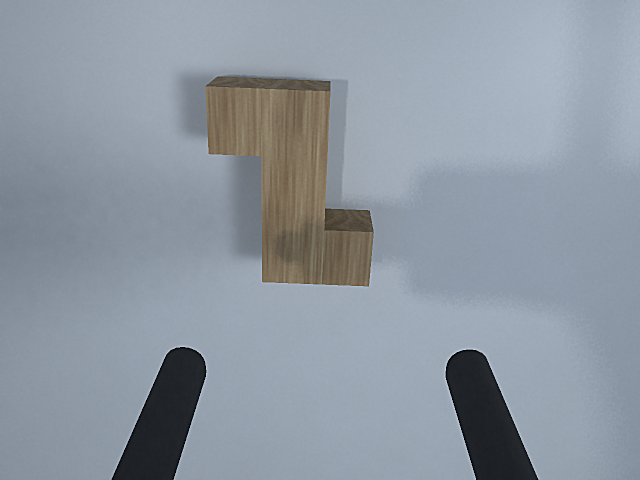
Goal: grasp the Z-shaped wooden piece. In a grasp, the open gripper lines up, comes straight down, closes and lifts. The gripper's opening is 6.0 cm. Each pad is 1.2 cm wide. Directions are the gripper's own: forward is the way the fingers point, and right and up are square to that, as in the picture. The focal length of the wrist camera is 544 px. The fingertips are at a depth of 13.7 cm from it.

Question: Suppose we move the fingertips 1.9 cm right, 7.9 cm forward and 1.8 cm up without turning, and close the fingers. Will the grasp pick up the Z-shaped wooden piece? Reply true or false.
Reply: false

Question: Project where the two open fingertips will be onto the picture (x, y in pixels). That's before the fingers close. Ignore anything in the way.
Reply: (296, 191) and (458, 192)

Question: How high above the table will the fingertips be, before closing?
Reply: 1.5 cm

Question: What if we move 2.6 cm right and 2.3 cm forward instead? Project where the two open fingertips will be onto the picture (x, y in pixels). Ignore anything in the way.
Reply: (310, 314) and (517, 316)
